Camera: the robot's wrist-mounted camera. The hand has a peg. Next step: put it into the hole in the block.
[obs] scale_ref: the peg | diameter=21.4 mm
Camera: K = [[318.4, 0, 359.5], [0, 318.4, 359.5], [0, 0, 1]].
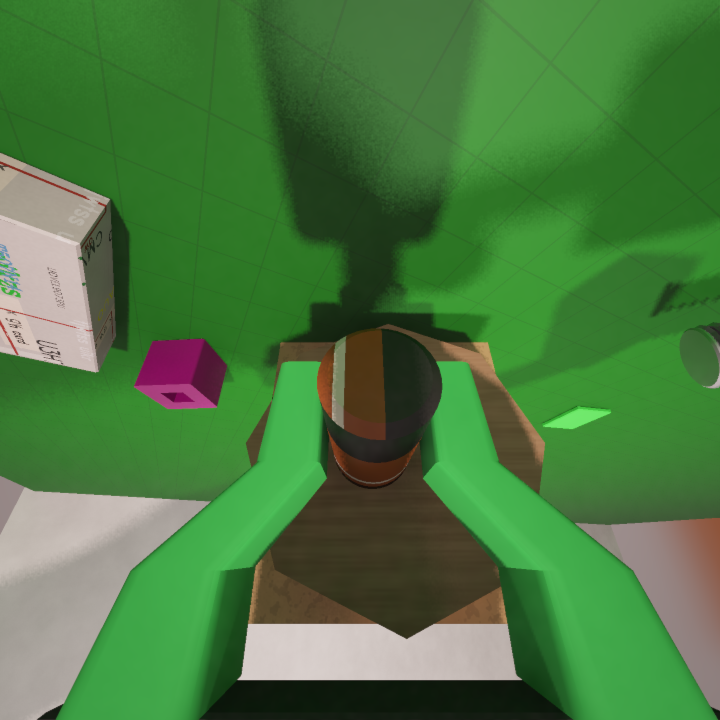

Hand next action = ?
It's lined up and straight, so slide it straight in.

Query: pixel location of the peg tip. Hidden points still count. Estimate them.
(371, 447)

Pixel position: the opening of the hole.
(371, 448)

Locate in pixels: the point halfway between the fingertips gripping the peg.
(373, 380)

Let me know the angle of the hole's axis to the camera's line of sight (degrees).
16

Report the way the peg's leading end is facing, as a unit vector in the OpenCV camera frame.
[0.00, 0.52, 0.85]

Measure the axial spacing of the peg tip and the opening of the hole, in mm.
1.1

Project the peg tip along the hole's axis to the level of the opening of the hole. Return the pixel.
(371, 448)

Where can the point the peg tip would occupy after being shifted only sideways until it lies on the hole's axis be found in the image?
(371, 447)
